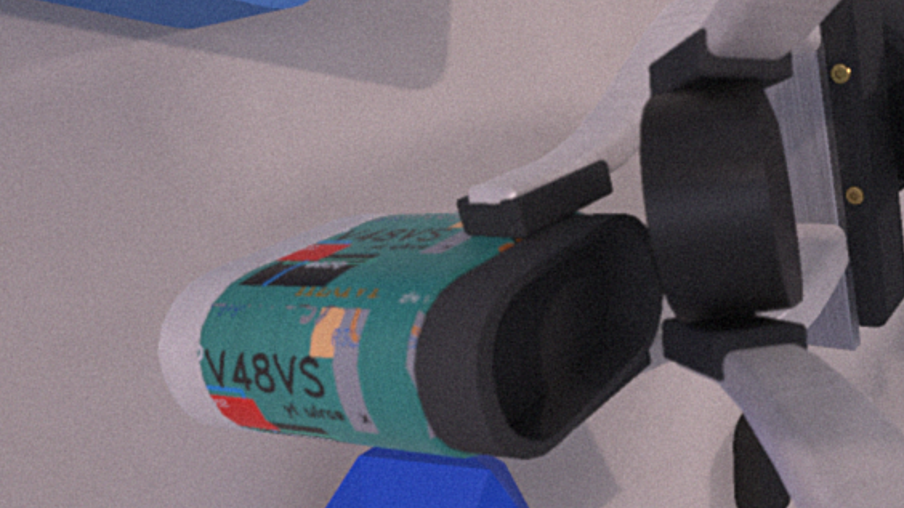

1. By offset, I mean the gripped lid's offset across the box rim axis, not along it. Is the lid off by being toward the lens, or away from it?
Away from the lens, 6.3 mm.
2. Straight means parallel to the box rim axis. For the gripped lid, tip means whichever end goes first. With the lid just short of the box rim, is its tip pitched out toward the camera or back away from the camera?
Out toward the camera
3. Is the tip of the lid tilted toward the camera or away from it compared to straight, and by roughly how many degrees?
Toward the camera, 16°
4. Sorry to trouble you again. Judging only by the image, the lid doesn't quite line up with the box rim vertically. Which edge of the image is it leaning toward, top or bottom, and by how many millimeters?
Top, 16.8 mm
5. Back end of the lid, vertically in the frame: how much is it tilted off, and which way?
8°, up
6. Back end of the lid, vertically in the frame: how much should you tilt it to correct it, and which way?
8°, down
